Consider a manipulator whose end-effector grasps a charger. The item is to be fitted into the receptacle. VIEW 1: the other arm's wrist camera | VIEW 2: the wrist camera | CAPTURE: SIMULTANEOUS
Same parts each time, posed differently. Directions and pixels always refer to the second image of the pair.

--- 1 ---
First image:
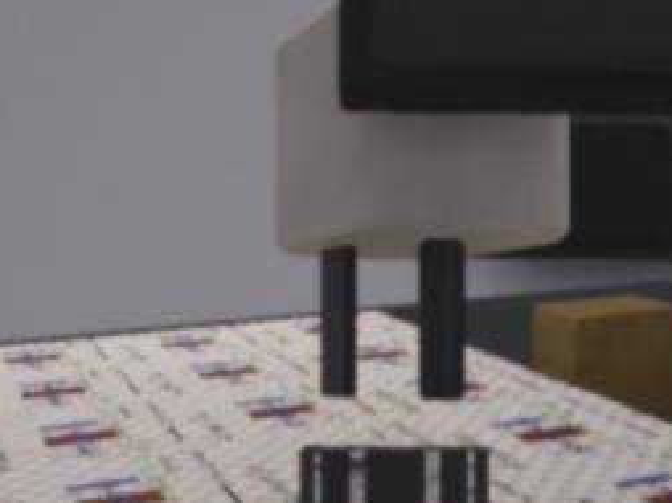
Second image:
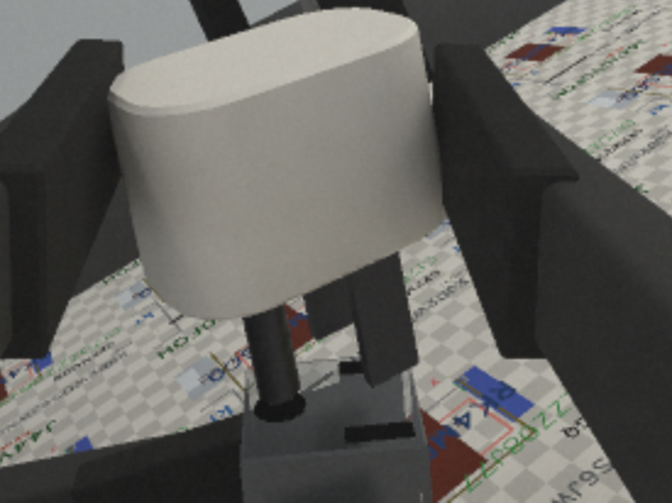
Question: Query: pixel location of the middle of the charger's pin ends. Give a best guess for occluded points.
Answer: (325, 370)

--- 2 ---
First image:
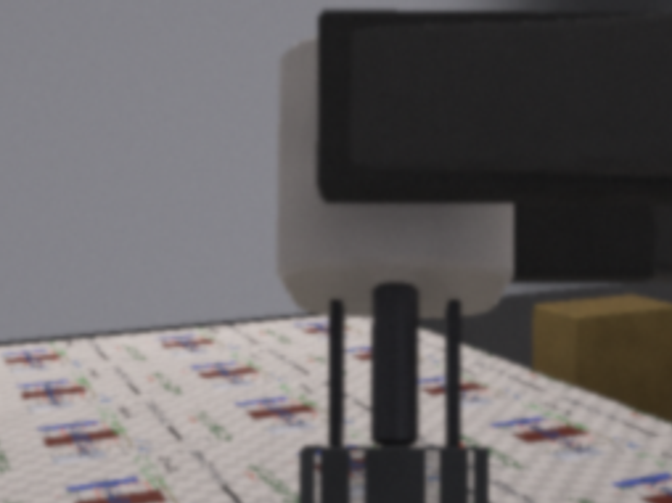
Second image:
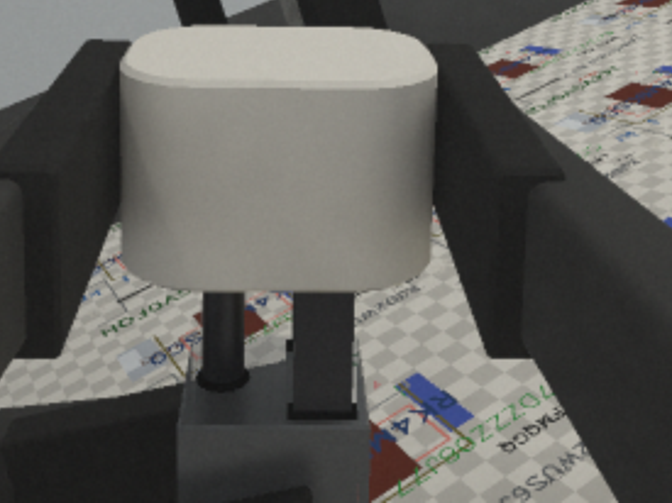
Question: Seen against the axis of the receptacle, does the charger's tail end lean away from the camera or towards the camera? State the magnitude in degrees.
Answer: 0.0°
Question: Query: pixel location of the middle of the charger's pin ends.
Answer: (274, 375)
